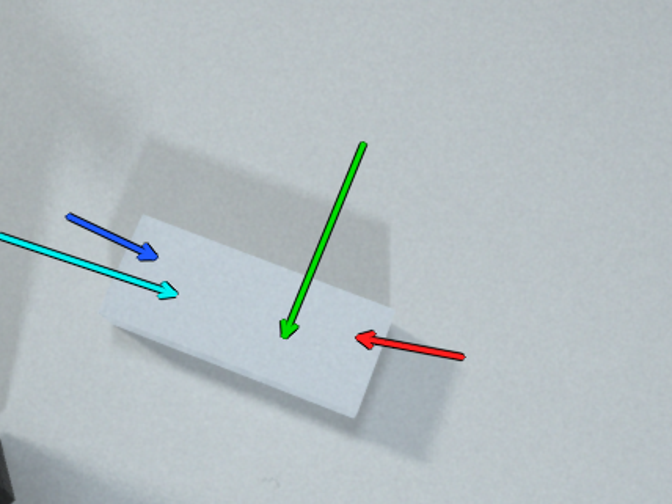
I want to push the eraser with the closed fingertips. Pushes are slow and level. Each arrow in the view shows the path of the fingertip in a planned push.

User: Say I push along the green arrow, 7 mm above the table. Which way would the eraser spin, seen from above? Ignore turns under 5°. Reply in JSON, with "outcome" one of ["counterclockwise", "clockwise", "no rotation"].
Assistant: {"outcome": "clockwise"}
